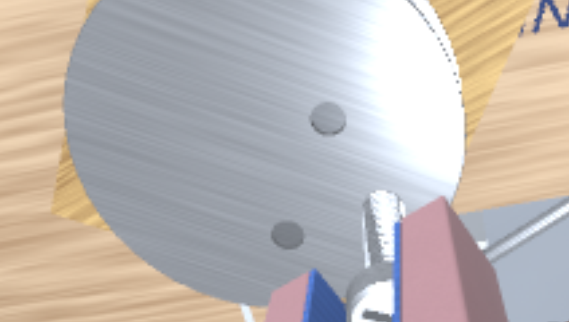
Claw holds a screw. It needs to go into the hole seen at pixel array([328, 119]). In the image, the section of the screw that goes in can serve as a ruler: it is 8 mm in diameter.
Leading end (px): (382, 207)
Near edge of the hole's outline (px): (329, 102)
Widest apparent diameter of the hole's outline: 36 px
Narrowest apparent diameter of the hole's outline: 33 px
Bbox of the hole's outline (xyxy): [310, 102, 346, 136]
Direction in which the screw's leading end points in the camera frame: [-0.06, -0.65, 0.76]
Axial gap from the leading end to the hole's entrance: 61 mm
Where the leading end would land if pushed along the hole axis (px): (386, 89)
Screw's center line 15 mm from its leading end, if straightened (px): (381, 248)
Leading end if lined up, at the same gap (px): (307, 242)
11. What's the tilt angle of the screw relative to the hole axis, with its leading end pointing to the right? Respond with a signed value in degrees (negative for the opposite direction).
-4.5
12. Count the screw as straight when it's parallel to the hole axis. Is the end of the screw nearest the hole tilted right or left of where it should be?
left
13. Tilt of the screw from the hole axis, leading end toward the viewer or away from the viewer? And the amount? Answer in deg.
5.3° toward
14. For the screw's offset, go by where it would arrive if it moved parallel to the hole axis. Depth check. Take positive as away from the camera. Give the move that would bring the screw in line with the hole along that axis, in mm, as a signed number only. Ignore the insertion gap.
+9
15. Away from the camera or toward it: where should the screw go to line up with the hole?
Away from it
